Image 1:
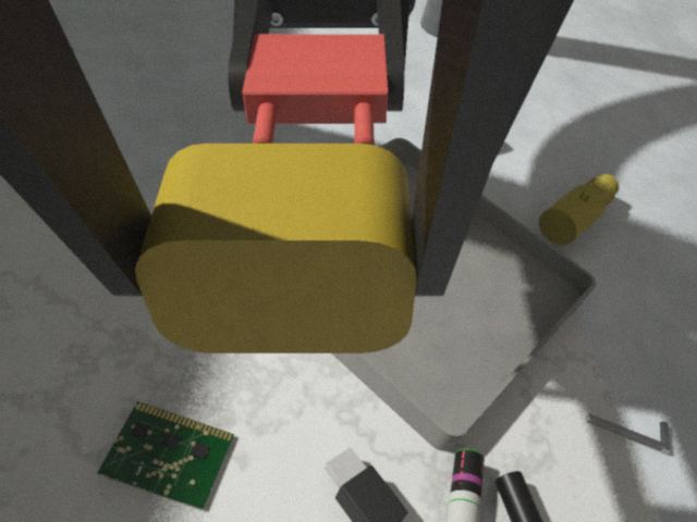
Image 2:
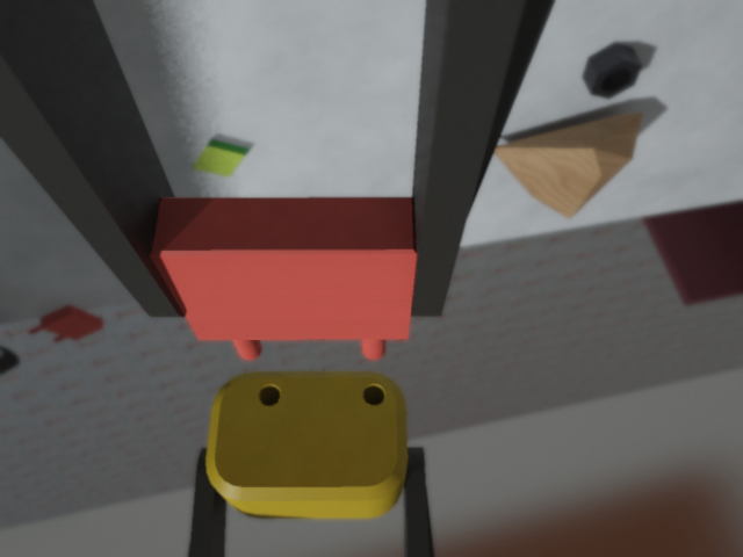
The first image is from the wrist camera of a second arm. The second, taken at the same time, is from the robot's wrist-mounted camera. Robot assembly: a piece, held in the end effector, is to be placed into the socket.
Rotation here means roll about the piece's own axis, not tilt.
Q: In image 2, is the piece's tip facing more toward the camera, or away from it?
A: away
